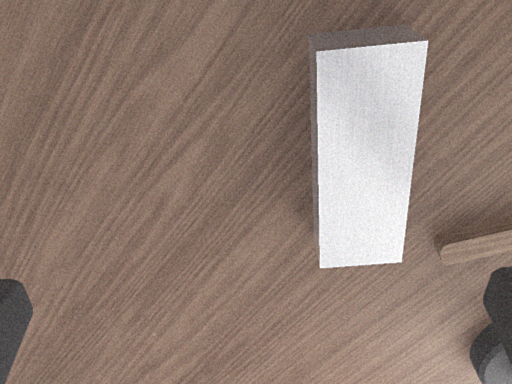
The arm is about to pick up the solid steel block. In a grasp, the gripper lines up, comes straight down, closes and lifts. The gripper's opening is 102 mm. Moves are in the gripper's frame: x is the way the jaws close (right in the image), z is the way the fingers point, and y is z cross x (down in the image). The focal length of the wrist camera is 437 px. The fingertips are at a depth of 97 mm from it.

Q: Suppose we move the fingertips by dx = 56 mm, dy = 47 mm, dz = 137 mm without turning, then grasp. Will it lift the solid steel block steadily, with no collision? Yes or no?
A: Yes
